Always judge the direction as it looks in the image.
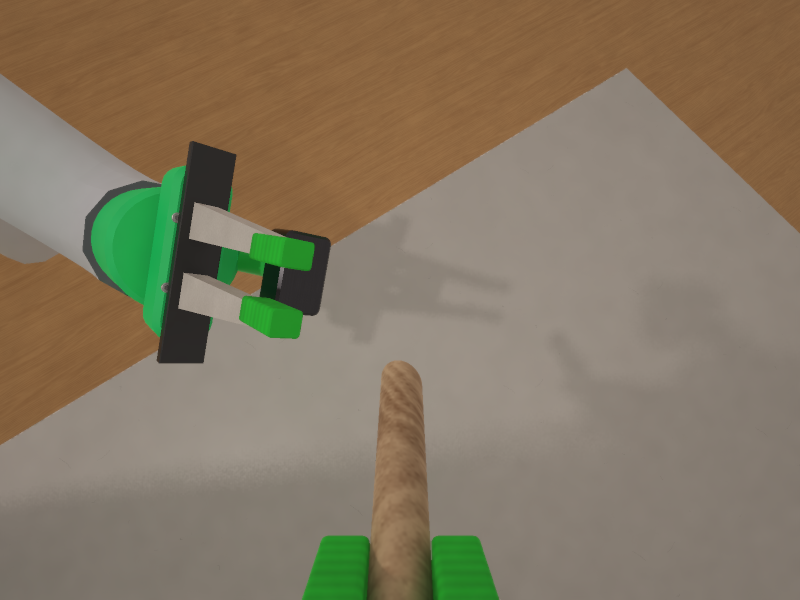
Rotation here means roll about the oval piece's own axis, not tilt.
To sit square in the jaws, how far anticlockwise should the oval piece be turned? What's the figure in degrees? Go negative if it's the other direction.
-14
